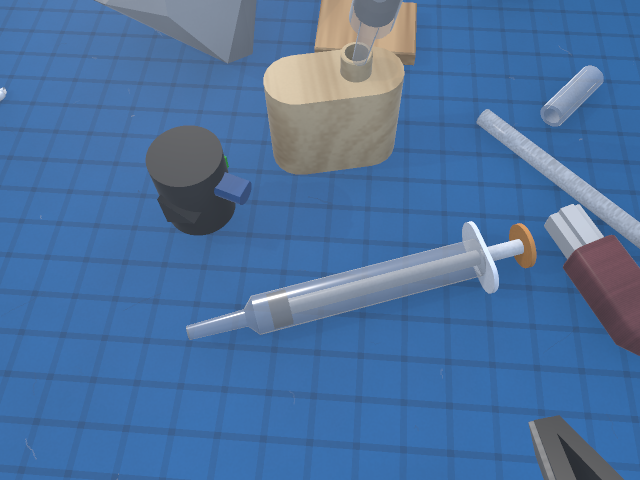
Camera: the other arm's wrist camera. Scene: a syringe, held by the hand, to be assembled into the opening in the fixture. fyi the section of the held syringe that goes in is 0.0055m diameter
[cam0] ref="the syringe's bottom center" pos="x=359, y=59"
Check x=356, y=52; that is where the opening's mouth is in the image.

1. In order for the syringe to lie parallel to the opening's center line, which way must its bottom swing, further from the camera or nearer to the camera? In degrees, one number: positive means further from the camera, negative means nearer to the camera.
-16
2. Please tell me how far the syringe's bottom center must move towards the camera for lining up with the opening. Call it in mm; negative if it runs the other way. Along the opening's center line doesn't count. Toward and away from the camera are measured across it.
-6
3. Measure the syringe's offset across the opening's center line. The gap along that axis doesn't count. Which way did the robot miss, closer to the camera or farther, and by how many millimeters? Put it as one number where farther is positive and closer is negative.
-6 mm
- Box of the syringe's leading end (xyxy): [352, 53, 366, 66]
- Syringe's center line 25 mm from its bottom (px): x=374, y=9
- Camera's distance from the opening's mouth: 19.5 cm
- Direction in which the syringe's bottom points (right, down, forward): [-0.10, 0.23, 0.97]
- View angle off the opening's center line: 47°
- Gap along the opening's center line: 3 mm
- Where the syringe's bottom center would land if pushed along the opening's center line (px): x=359, y=67
